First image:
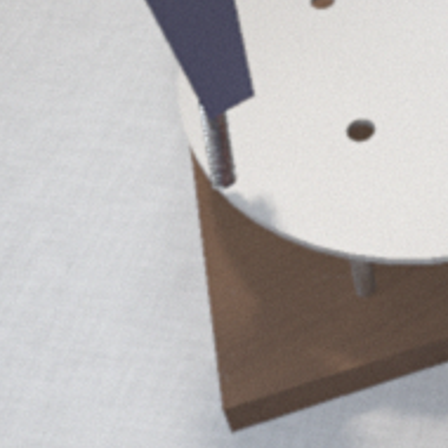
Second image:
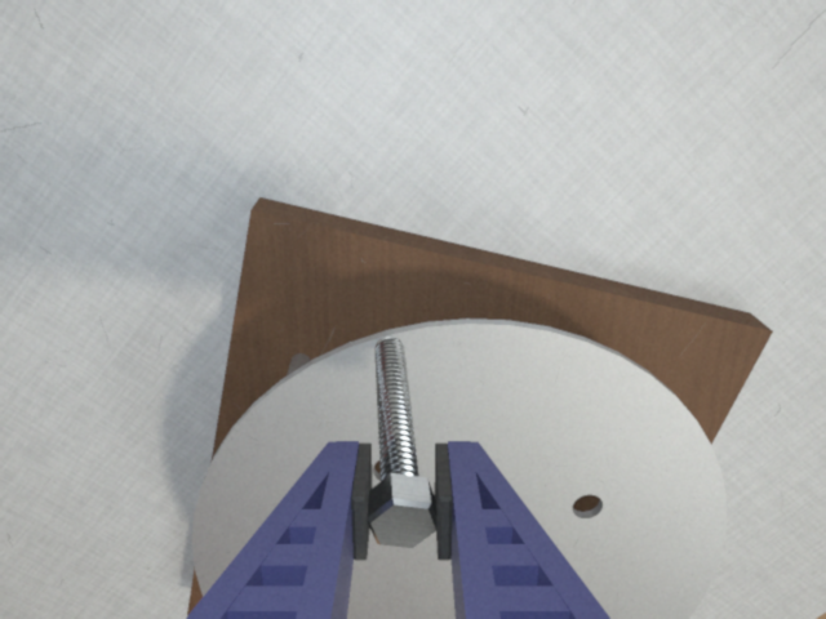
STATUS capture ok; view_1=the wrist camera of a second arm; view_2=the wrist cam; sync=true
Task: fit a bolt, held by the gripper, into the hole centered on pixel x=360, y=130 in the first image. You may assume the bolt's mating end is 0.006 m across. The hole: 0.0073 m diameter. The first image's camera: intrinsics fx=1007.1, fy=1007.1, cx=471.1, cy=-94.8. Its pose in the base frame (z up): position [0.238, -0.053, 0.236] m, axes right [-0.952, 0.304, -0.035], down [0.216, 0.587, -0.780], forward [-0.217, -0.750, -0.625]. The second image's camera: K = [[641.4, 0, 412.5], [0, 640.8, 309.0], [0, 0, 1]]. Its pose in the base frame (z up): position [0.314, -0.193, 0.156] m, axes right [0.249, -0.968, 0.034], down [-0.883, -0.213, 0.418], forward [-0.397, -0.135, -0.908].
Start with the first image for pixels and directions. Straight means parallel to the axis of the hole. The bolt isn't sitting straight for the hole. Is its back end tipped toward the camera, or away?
Away
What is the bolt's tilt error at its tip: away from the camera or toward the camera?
The tip is off by 4° toward the camera.
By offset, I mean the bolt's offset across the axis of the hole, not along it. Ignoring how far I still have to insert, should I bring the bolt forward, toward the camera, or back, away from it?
I should bring it back.
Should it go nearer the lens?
No
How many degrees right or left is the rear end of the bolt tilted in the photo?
5° right.
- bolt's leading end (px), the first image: (224, 180)
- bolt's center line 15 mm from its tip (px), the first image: (217, 134)
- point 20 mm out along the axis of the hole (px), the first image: (351, 75)
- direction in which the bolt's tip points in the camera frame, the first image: [-0.03, 0.83, 0.55]
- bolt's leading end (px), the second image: (389, 348)
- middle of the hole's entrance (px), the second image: (389, 470)
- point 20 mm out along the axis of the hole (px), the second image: (389, 535)
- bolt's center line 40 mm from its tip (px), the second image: (401, 503)
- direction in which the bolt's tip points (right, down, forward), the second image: [-0.08, -0.51, 0.86]
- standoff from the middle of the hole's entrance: 5.2 mm
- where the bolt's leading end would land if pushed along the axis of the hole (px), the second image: (389, 336)
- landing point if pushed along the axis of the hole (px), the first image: (228, 194)
